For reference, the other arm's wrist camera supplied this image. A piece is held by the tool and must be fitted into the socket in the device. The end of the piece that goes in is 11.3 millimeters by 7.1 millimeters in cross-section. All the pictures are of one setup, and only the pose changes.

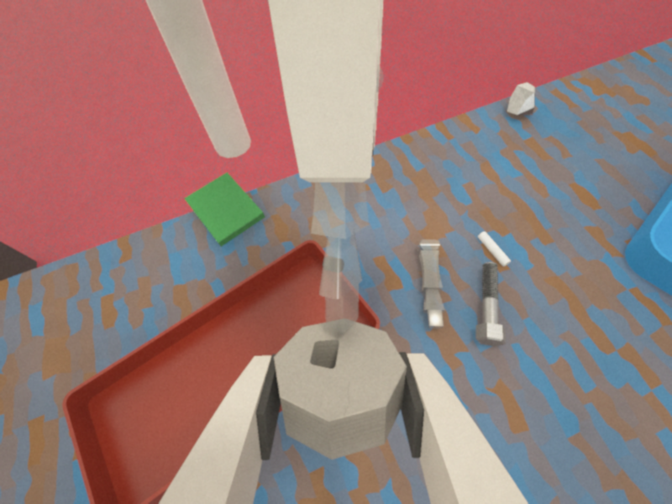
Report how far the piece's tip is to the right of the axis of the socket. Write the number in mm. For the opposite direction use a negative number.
6
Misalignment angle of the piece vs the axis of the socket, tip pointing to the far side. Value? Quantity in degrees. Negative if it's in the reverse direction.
-8

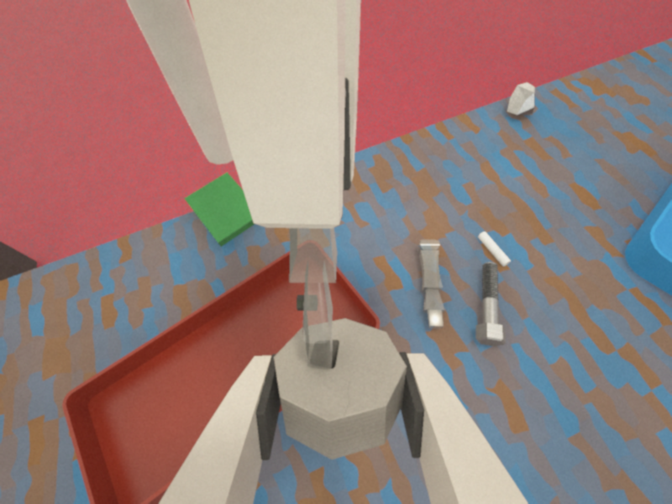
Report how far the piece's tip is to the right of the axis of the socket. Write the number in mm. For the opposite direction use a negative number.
-1
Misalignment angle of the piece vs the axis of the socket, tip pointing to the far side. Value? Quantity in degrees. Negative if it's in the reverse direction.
0

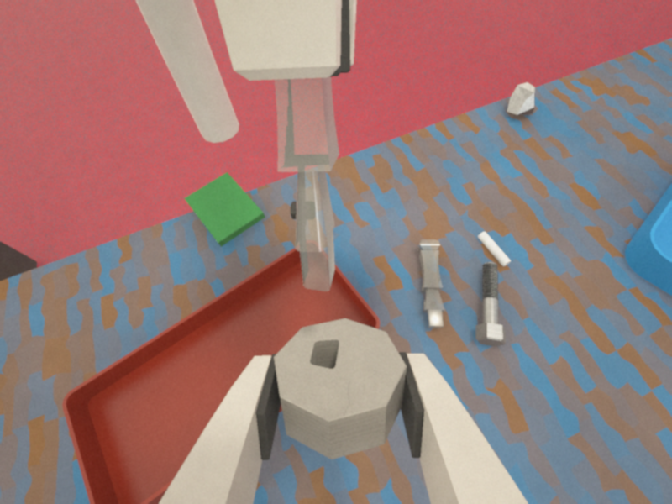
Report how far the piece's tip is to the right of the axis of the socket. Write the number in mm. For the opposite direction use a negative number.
0
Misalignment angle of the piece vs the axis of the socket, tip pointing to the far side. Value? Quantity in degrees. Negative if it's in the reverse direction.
0

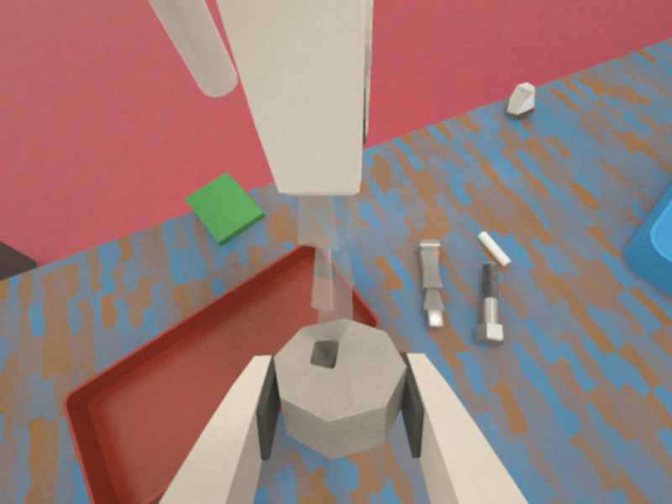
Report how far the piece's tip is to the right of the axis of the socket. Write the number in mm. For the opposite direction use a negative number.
4
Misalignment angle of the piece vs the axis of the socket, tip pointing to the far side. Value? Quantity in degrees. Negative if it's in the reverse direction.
0

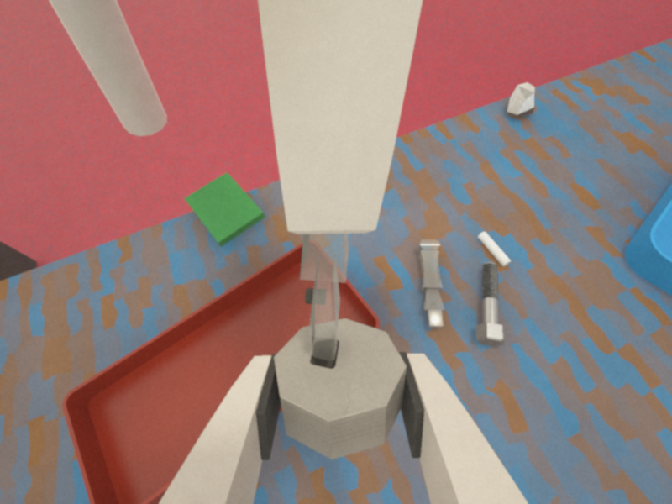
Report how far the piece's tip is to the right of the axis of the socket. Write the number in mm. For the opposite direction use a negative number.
0
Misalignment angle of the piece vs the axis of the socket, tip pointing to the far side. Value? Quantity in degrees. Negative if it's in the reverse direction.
5

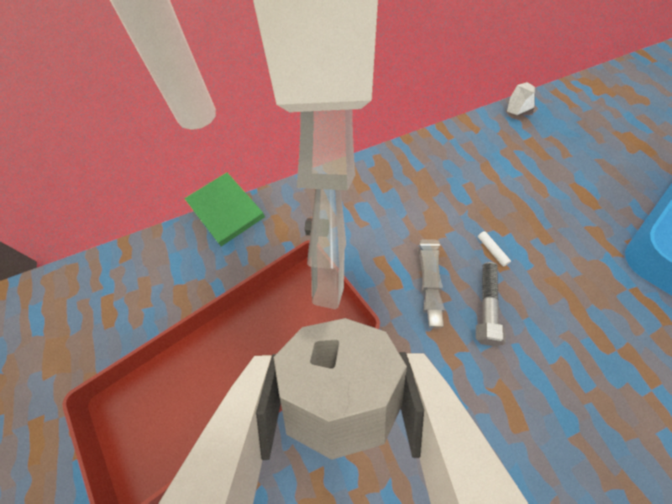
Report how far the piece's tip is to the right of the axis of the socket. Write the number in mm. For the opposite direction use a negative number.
2
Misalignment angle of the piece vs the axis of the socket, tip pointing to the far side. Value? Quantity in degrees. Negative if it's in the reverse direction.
-4

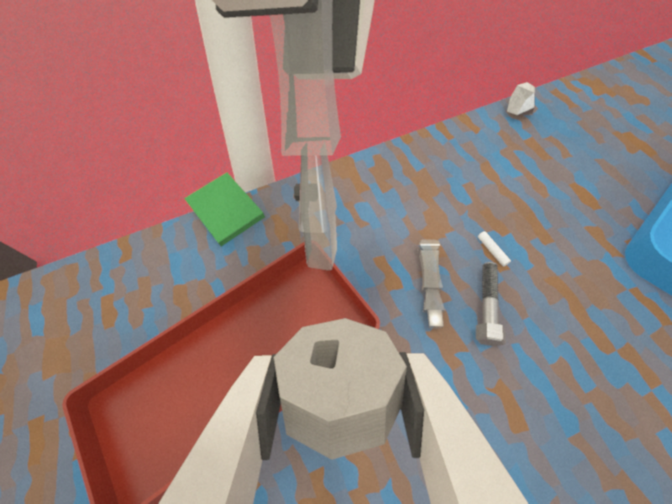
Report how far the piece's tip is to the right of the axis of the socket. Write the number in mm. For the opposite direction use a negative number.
1
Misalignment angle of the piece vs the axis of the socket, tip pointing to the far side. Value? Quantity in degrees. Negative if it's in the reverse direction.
4
